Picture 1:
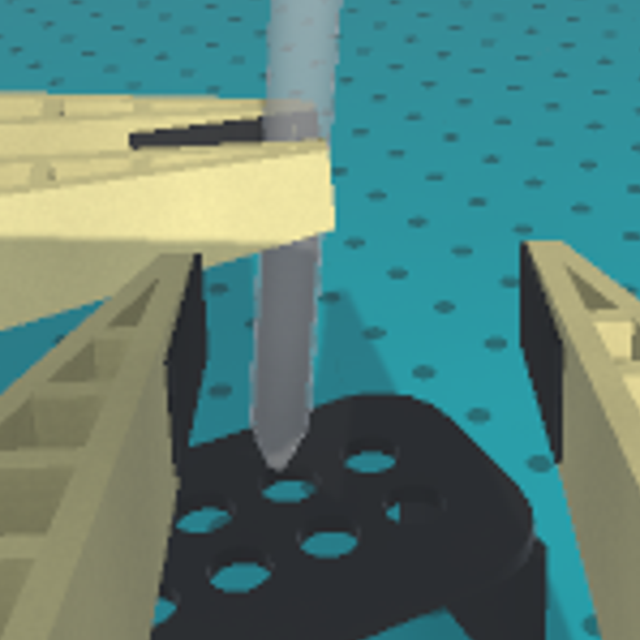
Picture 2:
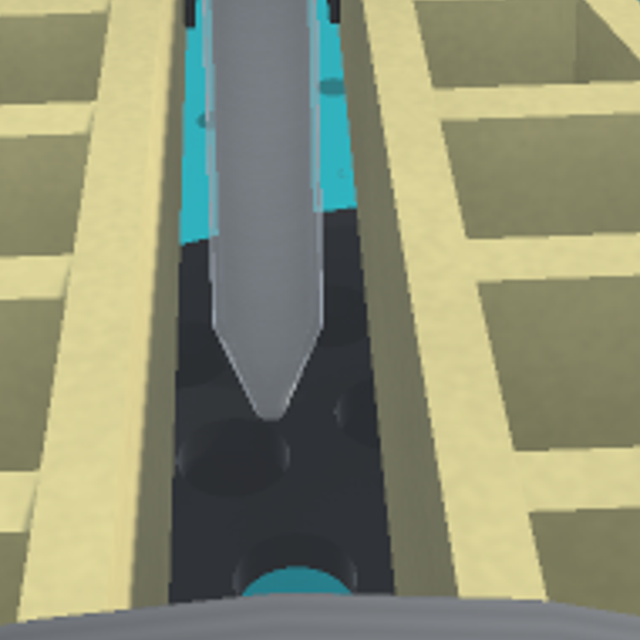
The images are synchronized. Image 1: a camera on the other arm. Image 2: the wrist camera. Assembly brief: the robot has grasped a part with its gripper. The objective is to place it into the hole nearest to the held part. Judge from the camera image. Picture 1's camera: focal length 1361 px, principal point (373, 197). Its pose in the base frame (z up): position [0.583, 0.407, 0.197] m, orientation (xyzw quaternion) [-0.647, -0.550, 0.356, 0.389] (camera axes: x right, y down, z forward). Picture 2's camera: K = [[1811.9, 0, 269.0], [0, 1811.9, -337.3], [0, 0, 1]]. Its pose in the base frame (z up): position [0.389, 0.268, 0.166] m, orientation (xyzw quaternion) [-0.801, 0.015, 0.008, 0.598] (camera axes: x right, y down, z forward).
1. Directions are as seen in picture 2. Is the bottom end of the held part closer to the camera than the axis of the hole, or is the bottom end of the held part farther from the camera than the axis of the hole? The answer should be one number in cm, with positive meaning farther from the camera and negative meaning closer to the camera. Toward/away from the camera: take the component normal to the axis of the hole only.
-0.22

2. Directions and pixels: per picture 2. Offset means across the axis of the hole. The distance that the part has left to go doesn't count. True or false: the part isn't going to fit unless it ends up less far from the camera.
False

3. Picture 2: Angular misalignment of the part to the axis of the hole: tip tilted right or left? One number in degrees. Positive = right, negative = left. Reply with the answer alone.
-1

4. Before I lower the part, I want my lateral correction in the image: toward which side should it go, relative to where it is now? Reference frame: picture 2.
The left.

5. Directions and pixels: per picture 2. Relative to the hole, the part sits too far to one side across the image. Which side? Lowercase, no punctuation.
right

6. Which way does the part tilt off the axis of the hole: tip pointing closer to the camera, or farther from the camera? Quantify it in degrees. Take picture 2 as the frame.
7 deg closer

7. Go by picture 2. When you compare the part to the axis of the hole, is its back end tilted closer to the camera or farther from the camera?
farther

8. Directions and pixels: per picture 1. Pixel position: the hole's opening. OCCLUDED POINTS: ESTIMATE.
(289, 482)

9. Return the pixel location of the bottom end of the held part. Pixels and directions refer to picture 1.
(276, 465)

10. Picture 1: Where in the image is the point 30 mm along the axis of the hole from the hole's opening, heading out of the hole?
(278, 342)

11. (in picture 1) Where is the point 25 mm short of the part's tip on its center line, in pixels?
(284, 346)

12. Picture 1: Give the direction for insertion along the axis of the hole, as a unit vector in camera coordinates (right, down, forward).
[0.03, 0.90, 0.44]

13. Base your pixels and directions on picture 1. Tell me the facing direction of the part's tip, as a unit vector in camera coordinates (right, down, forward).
[-0.08, 0.90, 0.43]

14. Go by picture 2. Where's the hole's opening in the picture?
(233, 456)

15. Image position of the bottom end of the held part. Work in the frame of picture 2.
(270, 411)

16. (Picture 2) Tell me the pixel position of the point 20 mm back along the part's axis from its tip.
(265, 216)

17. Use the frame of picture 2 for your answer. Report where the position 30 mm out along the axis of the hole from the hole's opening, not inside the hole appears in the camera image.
(221, 187)

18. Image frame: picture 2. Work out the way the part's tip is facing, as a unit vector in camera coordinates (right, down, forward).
[0.02, 0.98, 0.17]

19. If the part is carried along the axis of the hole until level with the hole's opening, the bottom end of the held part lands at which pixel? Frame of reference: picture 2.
(272, 470)

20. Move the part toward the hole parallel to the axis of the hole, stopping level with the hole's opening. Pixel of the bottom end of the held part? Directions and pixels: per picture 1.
(279, 496)

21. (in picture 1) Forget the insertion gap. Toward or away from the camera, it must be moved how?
Away from the camera

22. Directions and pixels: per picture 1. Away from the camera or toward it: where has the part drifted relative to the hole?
Toward it
